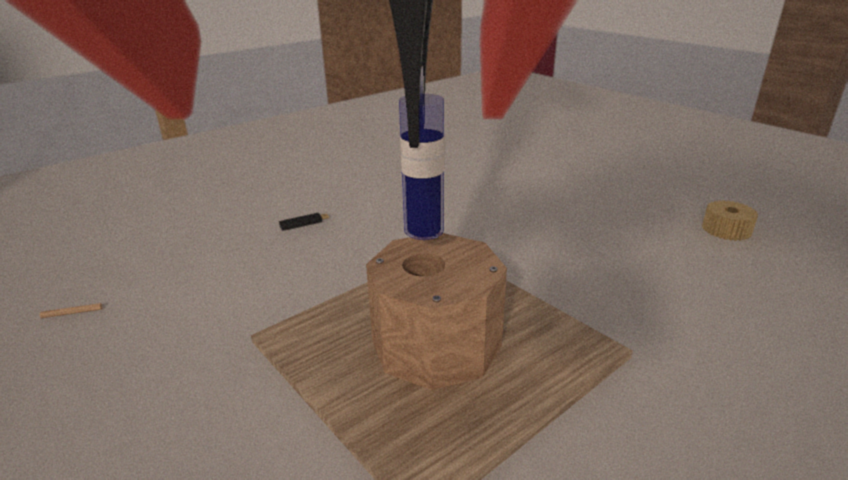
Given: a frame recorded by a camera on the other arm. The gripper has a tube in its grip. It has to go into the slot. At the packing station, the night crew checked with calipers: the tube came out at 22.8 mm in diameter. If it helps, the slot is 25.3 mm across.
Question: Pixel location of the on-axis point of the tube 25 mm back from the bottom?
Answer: (423, 191)

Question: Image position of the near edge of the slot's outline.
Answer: (423, 276)

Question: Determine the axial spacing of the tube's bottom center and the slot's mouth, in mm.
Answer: 21.6

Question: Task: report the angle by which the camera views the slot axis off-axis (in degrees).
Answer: 58

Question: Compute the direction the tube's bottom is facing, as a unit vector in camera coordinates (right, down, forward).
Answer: [0.02, 0.87, 0.49]

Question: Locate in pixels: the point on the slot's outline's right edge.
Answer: (445, 264)

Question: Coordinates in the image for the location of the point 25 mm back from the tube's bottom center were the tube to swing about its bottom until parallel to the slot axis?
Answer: (423, 191)

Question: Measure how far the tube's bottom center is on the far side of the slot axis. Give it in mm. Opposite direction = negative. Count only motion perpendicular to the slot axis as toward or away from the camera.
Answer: 1.2

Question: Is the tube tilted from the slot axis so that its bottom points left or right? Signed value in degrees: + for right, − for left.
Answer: 0

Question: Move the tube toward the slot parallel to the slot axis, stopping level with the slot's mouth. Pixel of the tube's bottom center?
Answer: (424, 263)

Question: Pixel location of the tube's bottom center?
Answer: (424, 231)
